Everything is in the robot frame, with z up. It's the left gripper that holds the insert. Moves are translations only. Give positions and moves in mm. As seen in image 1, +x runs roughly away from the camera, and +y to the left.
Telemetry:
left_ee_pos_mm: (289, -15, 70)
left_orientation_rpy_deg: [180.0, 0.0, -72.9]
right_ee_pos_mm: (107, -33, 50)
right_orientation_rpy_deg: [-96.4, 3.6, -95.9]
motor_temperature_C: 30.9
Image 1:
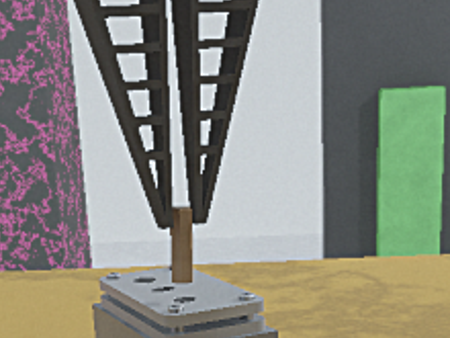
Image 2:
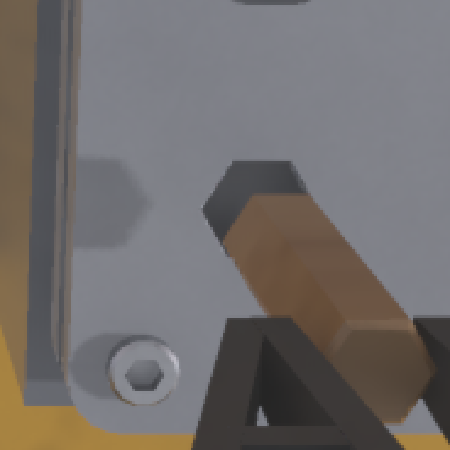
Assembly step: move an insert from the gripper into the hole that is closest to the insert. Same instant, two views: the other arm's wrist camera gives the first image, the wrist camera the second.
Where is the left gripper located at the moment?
(289, -15, 70)
